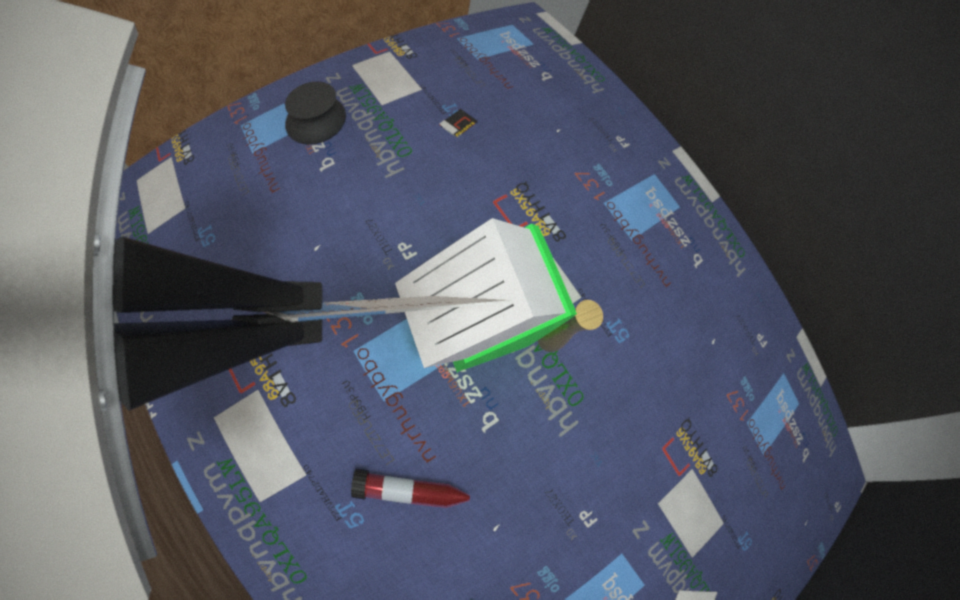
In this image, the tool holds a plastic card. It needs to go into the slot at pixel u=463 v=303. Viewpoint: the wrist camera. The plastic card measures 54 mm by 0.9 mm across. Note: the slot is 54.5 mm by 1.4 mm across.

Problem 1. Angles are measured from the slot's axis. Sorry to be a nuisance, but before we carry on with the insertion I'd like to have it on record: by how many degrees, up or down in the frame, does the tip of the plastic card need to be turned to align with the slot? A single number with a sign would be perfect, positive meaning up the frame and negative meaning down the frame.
-2°
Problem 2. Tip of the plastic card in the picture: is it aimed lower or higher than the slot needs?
higher
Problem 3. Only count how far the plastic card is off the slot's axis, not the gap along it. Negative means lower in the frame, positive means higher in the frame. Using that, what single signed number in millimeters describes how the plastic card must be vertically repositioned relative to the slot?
-2.4 mm
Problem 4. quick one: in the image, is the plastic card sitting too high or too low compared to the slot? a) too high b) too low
a
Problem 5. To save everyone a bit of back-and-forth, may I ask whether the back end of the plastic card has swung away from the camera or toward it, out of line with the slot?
Away
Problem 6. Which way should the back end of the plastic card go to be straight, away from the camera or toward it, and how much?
Toward the camera, 14 degrees.
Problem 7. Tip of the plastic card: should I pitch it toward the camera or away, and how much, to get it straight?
Away, 14°
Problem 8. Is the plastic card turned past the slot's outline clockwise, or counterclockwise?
clockwise
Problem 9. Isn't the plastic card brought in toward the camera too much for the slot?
Yes
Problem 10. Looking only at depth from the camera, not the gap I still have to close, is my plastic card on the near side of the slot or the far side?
It's on the near side.
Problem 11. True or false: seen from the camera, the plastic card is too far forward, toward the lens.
True
